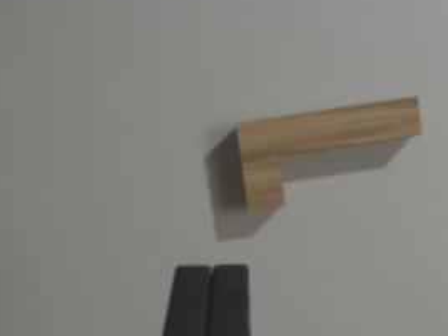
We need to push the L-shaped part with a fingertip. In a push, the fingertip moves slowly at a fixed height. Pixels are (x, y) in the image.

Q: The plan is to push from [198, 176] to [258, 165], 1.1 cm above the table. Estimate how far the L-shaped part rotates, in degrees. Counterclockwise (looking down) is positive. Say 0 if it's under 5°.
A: 0
